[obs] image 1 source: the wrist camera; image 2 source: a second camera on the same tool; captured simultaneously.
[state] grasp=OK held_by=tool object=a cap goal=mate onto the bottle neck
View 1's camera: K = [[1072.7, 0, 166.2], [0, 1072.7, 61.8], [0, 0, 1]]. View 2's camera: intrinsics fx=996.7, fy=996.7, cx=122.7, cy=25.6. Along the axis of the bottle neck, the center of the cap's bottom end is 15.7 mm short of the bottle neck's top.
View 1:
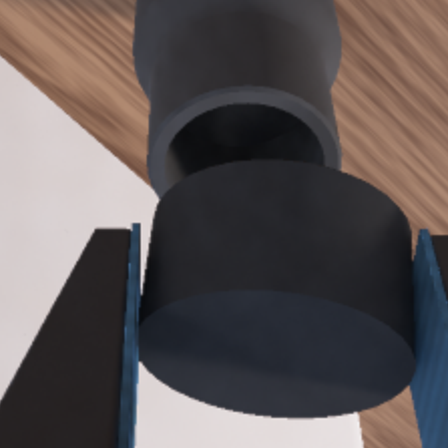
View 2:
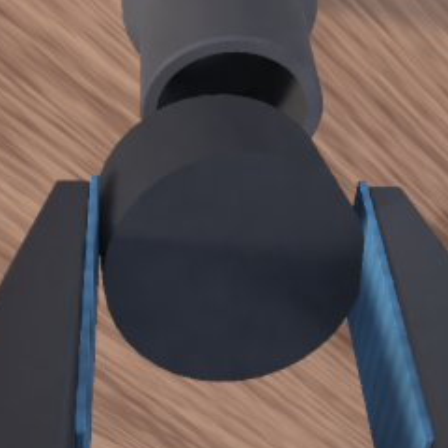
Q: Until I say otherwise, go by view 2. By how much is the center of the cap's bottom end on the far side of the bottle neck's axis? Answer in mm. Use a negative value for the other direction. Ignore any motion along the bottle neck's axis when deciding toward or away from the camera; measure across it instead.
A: 2

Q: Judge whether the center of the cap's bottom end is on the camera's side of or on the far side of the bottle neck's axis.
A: far side

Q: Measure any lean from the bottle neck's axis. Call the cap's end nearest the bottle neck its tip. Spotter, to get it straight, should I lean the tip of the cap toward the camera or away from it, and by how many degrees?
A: Toward the camera, 14°

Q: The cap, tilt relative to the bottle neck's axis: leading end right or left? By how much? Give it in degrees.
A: 8° left

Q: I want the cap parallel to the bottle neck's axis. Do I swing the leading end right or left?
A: right

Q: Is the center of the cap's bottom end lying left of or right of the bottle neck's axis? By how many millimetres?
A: 4 mm left

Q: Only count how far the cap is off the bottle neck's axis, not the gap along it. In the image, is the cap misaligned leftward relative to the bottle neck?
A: Yes
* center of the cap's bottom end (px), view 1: [280, 233]
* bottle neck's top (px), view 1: [244, 167]
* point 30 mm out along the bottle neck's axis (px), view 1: [255, 337]
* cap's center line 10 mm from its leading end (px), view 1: [275, 306]
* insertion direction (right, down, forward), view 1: [0.02, -0.56, 0.83]
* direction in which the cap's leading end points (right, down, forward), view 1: [0.12, -0.75, 0.65]
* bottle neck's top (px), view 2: [231, 112]
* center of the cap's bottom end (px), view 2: [211, 201]
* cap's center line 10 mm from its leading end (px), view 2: [225, 241]
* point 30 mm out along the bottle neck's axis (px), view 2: [249, 269]
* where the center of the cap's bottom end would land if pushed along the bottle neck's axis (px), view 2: [205, 126]
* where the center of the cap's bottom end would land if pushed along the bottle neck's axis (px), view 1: [272, 152]
